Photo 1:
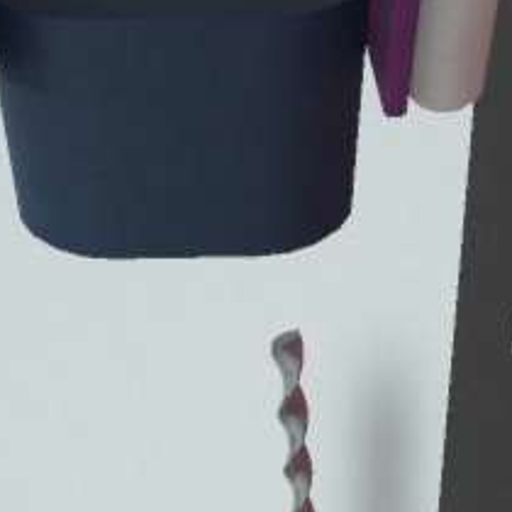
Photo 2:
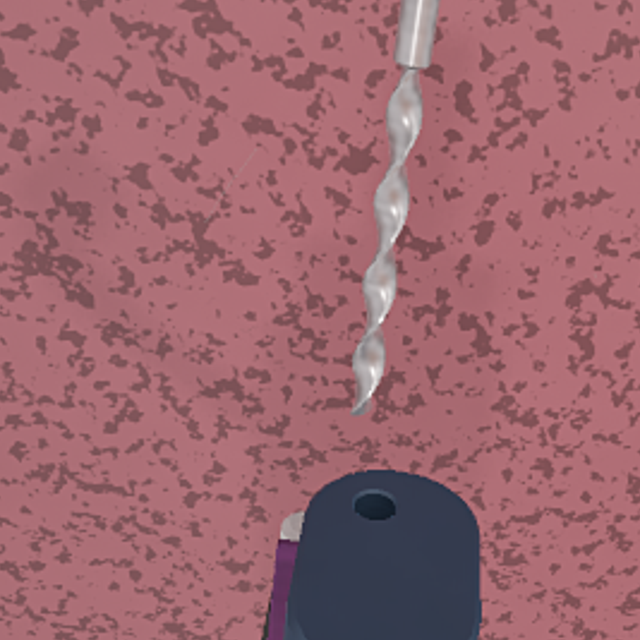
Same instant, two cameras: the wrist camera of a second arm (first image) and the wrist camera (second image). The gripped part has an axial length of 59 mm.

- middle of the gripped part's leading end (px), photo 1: (285, 337)
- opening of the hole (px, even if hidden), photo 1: (278, 214)
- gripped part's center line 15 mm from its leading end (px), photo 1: (296, 457)
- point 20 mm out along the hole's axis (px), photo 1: (273, 398)
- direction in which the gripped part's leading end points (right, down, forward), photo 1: [-0.10, -0.66, -0.75]
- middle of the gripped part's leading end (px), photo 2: (361, 410)
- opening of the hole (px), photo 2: (375, 504)
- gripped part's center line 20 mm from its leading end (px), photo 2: (390, 209)
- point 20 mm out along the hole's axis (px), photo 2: (402, 335)
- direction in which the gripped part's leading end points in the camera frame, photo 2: [-0.20, 0.88, 0.44]
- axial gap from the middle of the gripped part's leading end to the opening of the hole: 0.011 m
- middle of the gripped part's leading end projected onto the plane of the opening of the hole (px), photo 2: (349, 496)
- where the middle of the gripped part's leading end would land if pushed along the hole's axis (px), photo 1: (289, 232)

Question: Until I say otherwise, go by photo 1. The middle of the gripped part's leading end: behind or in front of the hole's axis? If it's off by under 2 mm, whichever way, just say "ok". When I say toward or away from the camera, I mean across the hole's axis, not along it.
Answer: in front

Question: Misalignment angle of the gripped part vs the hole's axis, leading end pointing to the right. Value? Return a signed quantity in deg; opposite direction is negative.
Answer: -6

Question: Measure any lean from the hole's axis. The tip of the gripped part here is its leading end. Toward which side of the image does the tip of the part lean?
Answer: Left

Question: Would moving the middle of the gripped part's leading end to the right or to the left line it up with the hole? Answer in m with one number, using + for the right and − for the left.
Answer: -0.001
